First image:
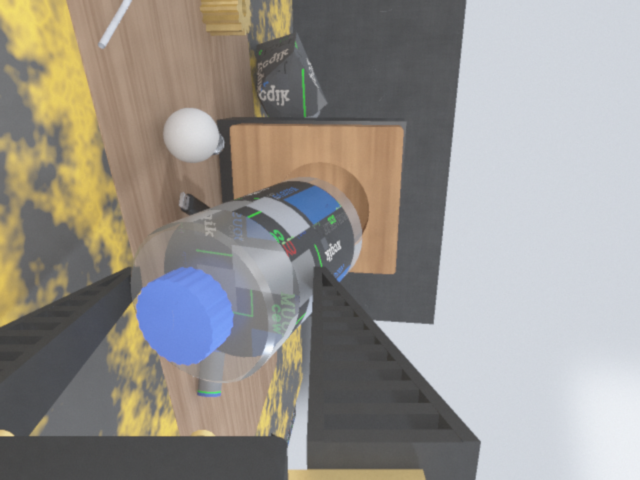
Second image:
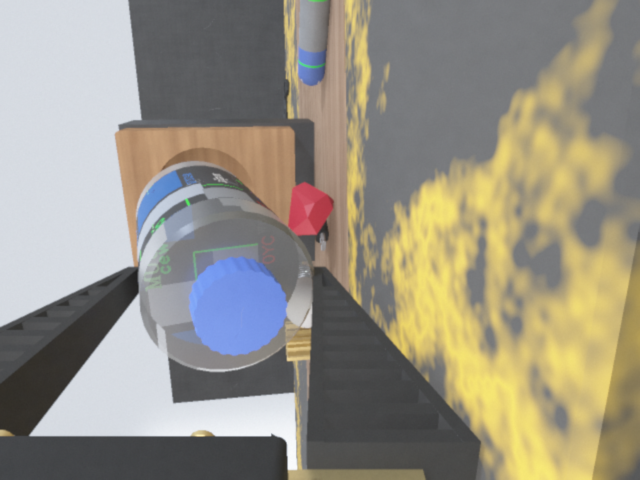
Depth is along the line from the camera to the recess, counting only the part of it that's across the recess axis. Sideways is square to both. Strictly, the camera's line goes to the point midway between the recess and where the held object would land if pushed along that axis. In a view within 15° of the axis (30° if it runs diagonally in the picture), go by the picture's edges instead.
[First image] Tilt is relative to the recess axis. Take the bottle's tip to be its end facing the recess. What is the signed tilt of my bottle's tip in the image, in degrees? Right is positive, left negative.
13°
